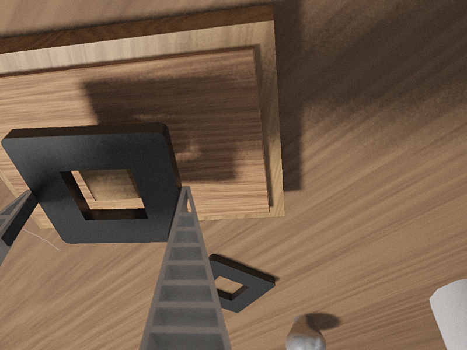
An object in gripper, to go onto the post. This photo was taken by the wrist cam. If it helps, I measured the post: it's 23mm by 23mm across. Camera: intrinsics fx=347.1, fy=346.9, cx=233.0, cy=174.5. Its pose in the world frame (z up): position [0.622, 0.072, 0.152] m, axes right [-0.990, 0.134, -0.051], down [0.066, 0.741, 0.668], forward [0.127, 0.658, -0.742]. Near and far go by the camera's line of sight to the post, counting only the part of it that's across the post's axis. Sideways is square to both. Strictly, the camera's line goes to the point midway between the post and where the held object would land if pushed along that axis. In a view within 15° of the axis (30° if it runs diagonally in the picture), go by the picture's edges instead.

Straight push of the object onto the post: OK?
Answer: Not yet. Turn the object 3° counterclockwise, as seen from its tail end. Then slide it straight on.
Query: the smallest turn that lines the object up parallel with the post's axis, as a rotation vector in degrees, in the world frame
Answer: [0, 1, 0]
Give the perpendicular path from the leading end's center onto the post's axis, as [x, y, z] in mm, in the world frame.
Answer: [0.9, -0.9, 0.0]
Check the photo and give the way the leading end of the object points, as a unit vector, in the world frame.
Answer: [0.01, 0.01, -1.00]
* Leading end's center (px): x=111, y=185
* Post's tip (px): x=108, y=183
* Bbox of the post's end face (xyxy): [76, 163, 138, 200]
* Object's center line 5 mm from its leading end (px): x=107, y=194
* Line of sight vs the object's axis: 48°
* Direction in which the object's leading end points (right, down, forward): [0.04, -0.66, 0.75]
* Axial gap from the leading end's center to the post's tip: 0.7 mm
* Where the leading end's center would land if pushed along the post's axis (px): x=111, y=184
